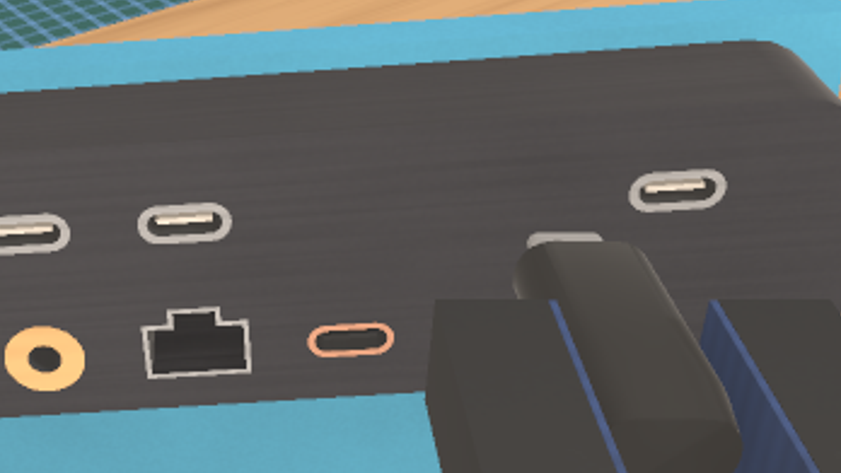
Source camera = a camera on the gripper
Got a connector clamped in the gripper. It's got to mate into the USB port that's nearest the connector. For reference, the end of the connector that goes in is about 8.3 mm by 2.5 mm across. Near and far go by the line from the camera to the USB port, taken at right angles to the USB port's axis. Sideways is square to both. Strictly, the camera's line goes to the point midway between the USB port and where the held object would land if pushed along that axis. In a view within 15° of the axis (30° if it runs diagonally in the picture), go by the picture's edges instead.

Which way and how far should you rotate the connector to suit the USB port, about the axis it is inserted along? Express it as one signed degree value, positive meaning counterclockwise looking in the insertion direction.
+4°
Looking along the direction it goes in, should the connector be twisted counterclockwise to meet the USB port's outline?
Yes.
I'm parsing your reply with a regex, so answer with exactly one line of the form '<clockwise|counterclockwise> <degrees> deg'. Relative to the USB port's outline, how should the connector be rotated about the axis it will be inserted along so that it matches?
counterclockwise 4 deg
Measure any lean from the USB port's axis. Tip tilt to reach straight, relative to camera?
4° toward the camera.
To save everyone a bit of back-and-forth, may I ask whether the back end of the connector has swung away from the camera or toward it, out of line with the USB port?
Toward
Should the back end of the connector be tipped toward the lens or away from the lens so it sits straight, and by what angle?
Away from the lens, 4°
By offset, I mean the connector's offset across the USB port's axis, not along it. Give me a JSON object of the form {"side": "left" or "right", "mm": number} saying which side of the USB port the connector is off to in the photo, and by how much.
{"side": "left", "mm": 13.6}
